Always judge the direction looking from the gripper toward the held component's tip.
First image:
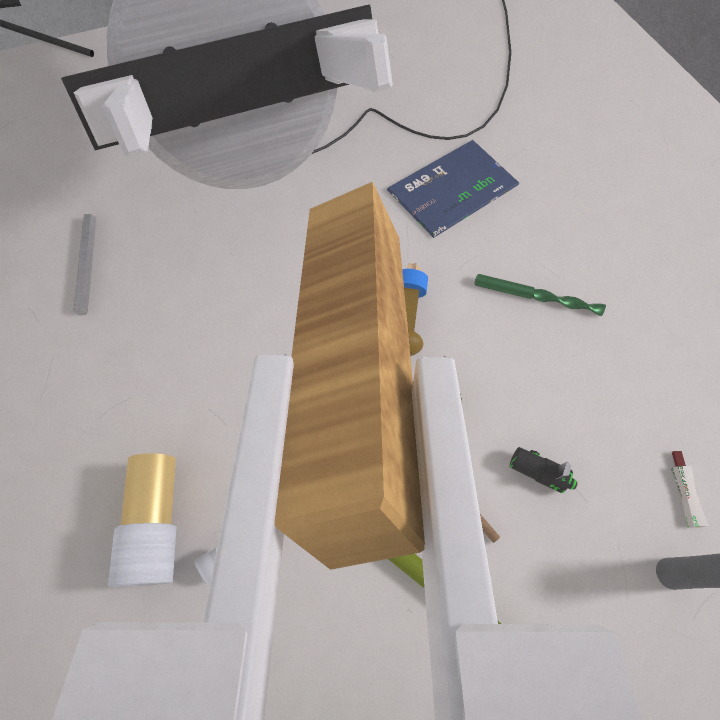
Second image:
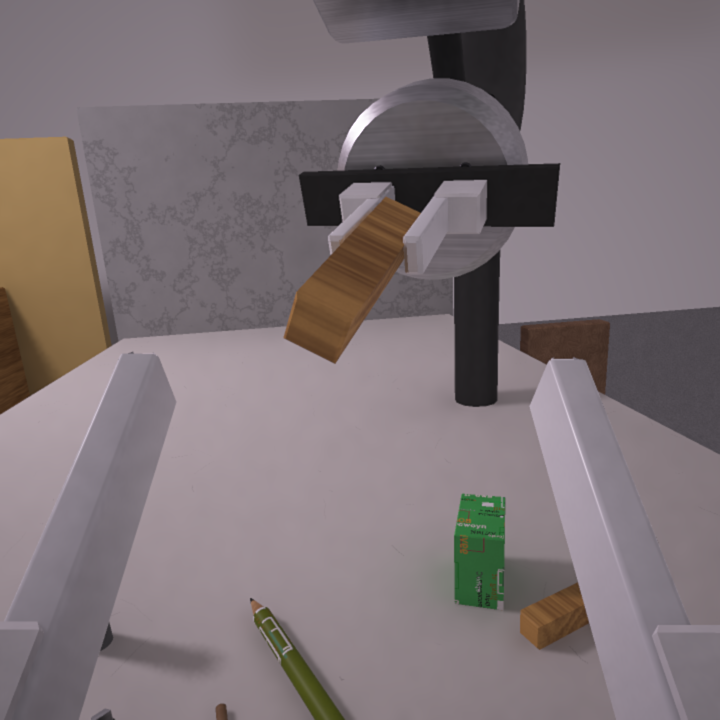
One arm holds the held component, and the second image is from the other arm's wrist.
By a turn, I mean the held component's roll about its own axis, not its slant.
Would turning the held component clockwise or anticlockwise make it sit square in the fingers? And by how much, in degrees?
clockwise, 26°

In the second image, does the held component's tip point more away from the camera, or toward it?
toward

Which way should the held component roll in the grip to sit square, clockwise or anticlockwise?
clockwise
